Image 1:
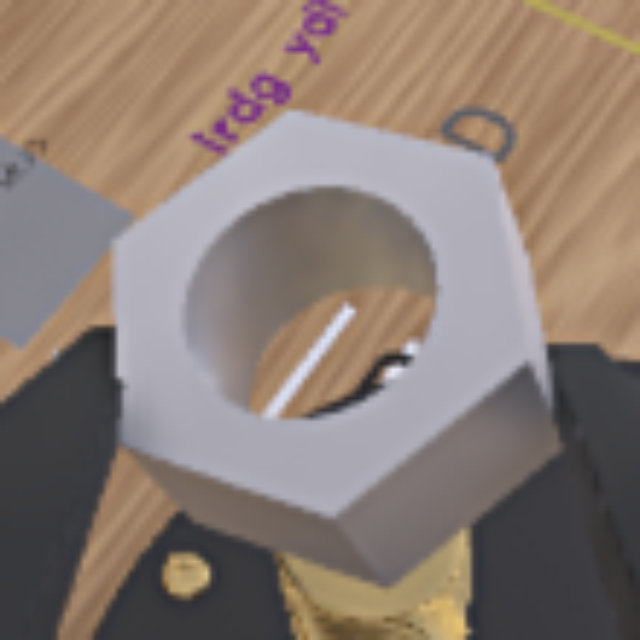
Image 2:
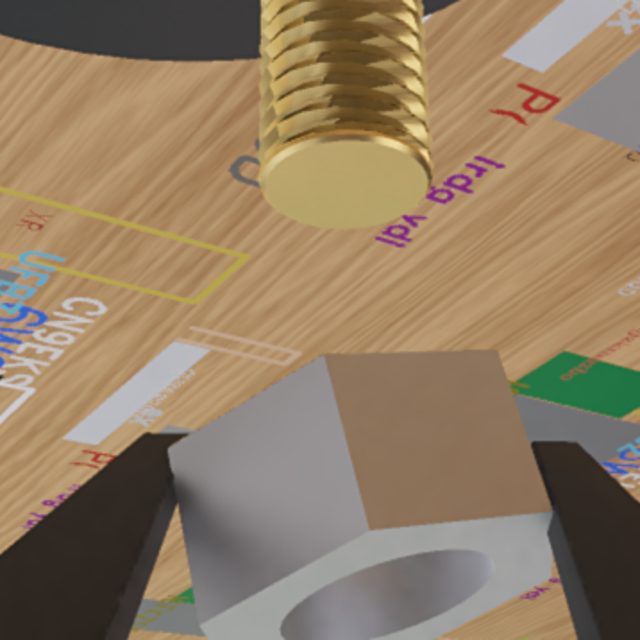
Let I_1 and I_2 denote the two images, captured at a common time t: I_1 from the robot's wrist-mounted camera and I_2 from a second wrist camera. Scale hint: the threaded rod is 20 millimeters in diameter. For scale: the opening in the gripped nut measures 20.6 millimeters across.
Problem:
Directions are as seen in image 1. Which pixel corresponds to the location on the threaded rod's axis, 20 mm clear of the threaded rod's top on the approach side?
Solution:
[360, 443]

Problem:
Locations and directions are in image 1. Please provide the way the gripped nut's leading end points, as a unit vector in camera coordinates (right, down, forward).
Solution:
[0.18, 0.64, 0.75]

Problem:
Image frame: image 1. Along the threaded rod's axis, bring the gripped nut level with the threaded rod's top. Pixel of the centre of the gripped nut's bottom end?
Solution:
[377, 522]

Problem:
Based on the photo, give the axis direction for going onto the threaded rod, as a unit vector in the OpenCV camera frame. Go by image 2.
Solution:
[-0.09, -0.80, 0.59]

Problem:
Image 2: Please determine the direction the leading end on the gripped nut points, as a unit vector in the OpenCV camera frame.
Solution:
[-0.31, -0.76, 0.57]

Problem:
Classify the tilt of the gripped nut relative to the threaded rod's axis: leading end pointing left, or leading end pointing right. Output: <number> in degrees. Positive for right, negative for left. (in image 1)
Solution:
12

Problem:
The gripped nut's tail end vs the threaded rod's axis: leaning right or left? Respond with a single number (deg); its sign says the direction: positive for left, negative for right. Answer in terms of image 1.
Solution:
12

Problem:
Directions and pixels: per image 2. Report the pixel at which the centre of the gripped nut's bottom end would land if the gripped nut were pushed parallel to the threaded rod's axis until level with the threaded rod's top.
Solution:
[340, 190]

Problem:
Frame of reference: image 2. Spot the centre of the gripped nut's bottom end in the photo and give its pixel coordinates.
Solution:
[346, 435]

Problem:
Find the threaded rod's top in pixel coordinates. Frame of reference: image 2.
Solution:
[347, 187]

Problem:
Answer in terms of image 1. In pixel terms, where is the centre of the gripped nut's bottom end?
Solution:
[364, 391]

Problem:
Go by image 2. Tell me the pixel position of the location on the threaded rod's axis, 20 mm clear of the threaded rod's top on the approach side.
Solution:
[351, 349]

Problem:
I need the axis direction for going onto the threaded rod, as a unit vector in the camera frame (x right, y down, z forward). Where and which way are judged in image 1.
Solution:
[-0.04, 0.68, 0.73]

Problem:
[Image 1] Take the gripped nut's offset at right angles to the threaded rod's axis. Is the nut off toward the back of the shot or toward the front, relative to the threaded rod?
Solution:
Toward the back

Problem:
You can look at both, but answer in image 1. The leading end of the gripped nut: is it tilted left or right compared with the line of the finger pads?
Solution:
Right

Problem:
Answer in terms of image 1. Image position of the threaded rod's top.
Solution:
[369, 528]

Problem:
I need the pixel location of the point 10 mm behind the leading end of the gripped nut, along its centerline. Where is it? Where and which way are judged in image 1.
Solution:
[332, 339]
